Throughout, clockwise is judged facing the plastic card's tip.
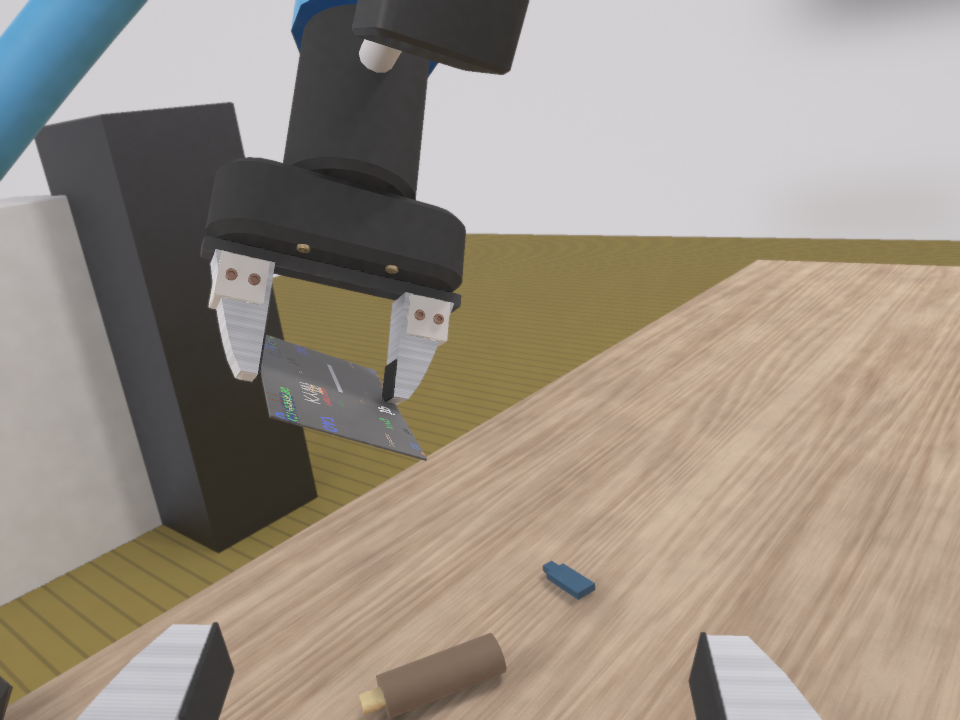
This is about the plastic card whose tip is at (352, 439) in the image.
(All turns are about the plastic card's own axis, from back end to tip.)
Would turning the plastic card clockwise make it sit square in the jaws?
No
